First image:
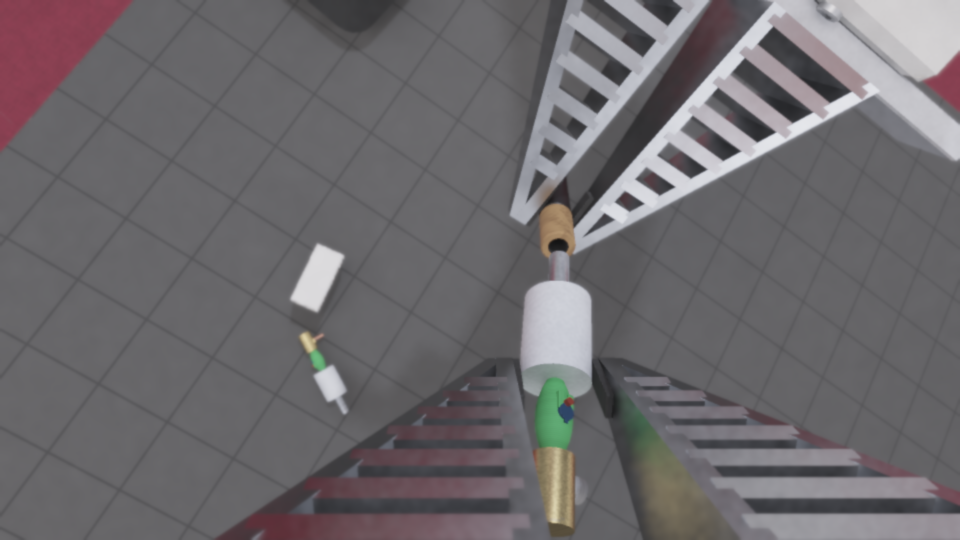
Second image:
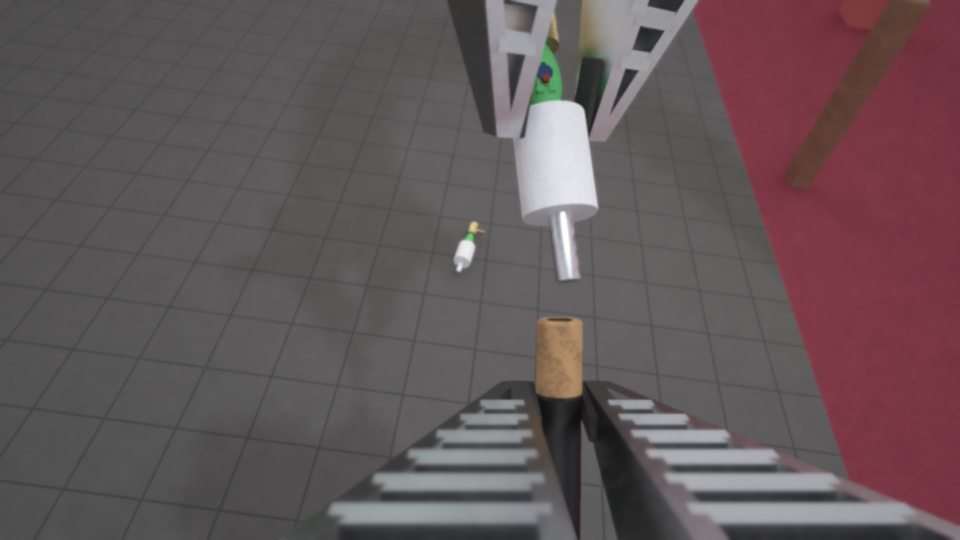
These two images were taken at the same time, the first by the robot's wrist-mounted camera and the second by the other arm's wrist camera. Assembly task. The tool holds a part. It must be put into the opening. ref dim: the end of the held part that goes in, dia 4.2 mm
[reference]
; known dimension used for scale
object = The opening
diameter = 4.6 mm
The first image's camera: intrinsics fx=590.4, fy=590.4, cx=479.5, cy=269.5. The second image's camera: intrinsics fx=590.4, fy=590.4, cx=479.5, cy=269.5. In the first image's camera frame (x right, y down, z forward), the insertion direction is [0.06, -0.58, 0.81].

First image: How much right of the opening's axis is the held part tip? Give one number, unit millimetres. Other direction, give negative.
0
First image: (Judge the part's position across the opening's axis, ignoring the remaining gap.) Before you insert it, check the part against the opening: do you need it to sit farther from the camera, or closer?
Farther
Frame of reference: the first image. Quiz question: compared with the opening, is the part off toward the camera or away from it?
Toward it
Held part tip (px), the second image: (568, 281)
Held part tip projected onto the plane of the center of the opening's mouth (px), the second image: (567, 320)
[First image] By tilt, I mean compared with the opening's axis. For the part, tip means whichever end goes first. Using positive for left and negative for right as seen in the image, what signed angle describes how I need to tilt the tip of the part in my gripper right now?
5°
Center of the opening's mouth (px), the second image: (559, 319)
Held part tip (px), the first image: (559, 257)
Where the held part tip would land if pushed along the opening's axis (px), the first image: (557, 240)
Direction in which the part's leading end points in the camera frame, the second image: [0.10, 0.98, -0.19]
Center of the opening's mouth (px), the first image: (558, 246)
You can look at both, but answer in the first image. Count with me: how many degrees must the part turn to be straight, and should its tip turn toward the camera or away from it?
14 degrees, away from the camera.
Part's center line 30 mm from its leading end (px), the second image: (547, 115)
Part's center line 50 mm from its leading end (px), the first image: (551, 498)
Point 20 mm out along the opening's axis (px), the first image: (563, 303)
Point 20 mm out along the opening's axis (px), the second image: (560, 202)
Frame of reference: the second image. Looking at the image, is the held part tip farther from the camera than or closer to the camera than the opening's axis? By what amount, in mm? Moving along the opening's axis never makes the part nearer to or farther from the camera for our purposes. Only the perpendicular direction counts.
Closer, 1 mm
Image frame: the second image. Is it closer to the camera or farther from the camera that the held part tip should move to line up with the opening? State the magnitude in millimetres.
Farther, 1 mm
